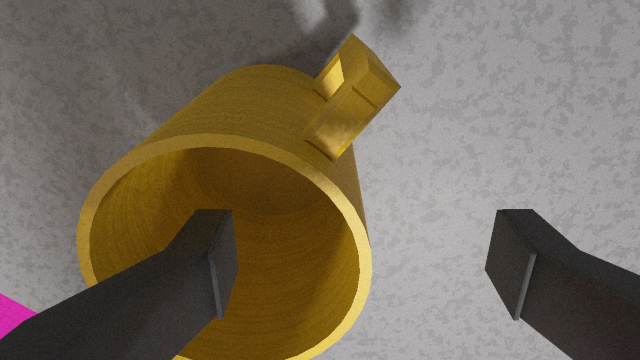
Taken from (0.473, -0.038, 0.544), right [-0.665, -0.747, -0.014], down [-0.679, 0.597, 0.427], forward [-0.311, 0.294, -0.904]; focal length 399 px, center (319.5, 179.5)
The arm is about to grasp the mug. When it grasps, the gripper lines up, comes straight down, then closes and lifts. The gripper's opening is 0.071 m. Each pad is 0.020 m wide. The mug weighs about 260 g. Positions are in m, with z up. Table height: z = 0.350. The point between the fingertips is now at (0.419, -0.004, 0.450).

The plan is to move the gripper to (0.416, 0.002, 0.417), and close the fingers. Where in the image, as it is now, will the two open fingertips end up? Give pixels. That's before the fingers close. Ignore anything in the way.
(247, 202) and (444, 202)

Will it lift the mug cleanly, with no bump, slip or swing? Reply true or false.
true
